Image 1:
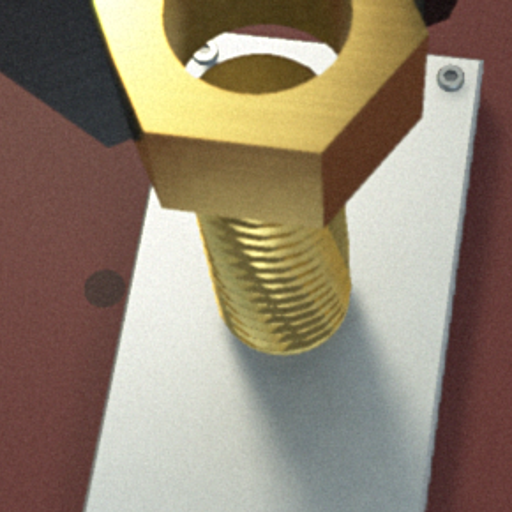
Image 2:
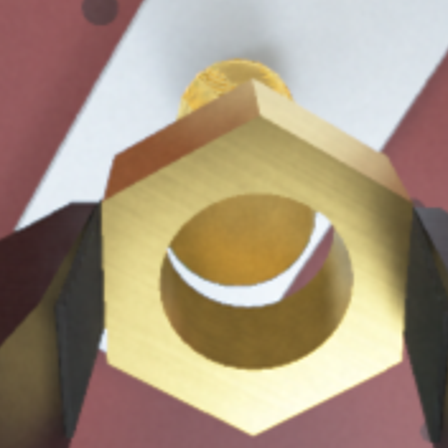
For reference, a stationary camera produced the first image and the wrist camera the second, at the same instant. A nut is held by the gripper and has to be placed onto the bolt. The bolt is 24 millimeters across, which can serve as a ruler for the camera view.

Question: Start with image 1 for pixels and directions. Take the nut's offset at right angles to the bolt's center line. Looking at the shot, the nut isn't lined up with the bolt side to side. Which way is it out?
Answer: Right
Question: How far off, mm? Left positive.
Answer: -1.6 mm
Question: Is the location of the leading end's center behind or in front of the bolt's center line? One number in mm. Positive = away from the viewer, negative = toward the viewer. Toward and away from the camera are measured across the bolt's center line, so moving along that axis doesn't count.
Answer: 0.5
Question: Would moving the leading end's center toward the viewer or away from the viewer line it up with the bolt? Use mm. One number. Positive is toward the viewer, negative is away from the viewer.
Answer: 0.5
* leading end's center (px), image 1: [264, 99]
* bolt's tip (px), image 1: [256, 120]
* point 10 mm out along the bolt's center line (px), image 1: [250, 81]
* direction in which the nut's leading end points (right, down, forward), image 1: [0.00, 0.36, 0.93]
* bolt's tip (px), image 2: [238, 218]
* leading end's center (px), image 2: [249, 228]
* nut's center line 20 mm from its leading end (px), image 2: [256, 283]
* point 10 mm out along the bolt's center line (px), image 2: [238, 243]
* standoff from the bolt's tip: 4.3 mm
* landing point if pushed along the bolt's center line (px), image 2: [249, 217]
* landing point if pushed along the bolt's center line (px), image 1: [267, 115]
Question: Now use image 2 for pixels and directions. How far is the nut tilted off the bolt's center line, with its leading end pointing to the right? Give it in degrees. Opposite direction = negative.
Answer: -1.9
